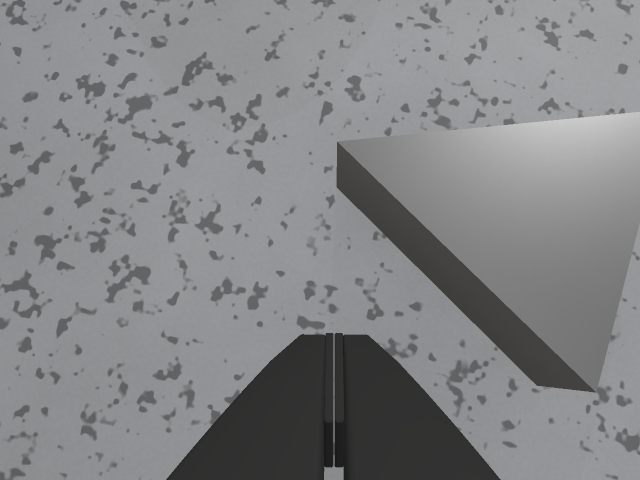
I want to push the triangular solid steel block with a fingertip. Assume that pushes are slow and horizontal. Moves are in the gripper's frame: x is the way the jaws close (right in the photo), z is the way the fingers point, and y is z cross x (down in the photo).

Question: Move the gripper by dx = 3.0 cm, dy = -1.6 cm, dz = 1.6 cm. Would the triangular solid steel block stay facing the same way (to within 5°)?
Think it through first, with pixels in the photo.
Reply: The push goes from (334, 355) to (469, 250).
In the photo, it goes mostly right.
The center of mass is at (507, 226). Projected to the push's height, it's at (501, 230).
The push's line passes through the center of mass.
Pushing right, through the center of mass, slides it with almost no turn.
Answer: Yes
